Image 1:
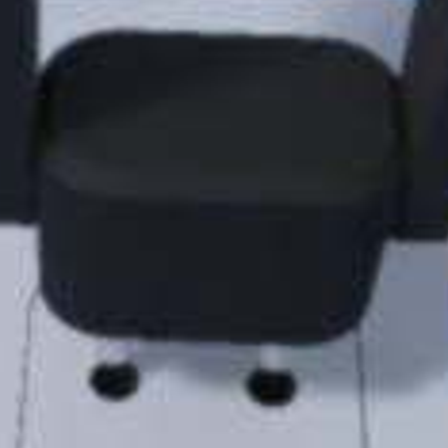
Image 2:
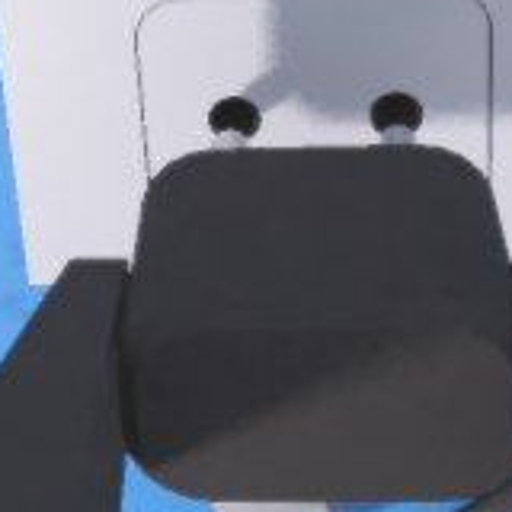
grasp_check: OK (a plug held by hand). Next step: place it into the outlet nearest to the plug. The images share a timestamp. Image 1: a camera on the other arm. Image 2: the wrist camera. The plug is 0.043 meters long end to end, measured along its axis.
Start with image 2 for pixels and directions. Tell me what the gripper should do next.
It's lined up and straight, so slide it straight in.
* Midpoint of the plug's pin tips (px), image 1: (193, 354)
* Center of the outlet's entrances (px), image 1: (193, 383)
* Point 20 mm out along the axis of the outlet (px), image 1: (204, 284)
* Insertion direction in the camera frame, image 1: [0.00, 0.57, 0.82]
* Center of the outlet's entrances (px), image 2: (315, 117)
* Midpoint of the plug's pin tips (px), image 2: (313, 142)
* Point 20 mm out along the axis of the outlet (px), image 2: (319, 217)
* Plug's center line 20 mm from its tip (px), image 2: (318, 249)
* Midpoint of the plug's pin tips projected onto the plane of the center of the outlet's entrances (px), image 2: (312, 115)
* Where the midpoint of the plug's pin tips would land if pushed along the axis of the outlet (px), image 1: (190, 381)
